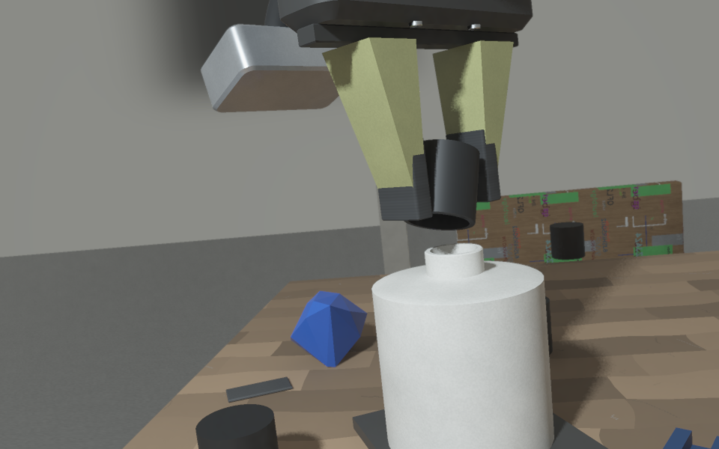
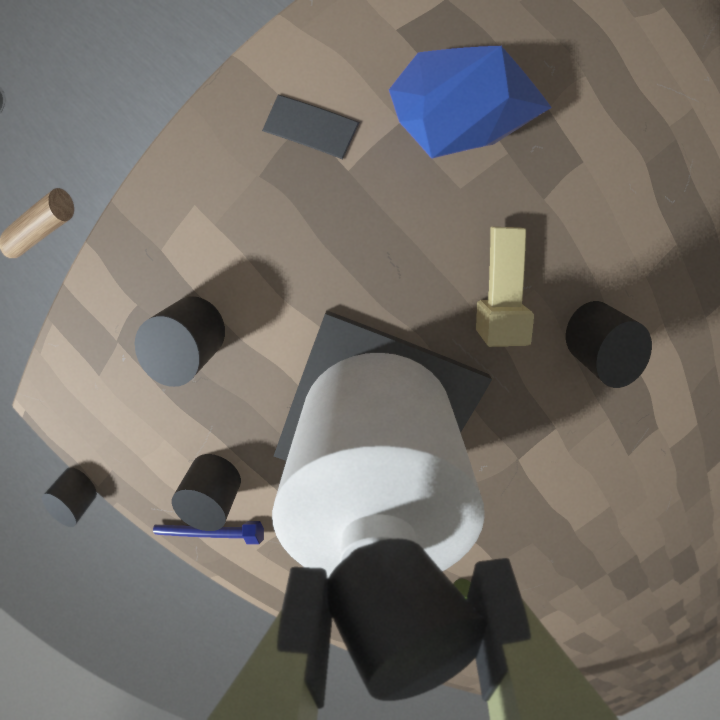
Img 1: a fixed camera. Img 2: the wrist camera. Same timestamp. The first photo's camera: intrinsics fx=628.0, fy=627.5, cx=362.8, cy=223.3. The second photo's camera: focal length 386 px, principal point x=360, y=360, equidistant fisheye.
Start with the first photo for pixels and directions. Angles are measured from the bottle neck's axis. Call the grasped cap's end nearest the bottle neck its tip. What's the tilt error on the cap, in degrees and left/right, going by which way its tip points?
9° left
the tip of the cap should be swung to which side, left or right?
right
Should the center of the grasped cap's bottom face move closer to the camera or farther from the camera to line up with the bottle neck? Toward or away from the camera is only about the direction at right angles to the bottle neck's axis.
closer
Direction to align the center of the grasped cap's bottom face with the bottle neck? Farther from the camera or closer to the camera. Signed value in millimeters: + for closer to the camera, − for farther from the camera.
3.8
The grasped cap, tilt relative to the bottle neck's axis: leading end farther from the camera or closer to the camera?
closer
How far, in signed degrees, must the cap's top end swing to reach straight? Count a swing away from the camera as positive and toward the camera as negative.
-23°
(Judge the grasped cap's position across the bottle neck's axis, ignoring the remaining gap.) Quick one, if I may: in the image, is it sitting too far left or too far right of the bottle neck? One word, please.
left
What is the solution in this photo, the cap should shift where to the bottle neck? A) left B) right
B
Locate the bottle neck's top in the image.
x=453, y=249
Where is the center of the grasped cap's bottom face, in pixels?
x=438, y=221
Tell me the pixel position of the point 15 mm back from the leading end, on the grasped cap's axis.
x=441, y=185
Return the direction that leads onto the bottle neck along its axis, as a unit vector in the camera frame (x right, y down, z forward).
[0.10, 0.98, 0.15]
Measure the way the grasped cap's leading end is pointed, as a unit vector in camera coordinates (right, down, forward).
[-0.10, 0.97, -0.23]
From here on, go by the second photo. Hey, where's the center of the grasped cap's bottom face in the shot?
x=377, y=580
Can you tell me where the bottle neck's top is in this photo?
x=378, y=562
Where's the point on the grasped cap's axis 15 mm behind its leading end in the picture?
x=403, y=621
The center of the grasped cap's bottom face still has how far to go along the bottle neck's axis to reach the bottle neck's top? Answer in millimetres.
10.6 mm
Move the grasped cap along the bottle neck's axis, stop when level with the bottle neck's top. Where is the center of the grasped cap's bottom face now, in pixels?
x=377, y=549
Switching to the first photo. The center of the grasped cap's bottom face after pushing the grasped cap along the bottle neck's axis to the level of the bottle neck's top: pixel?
x=440, y=248
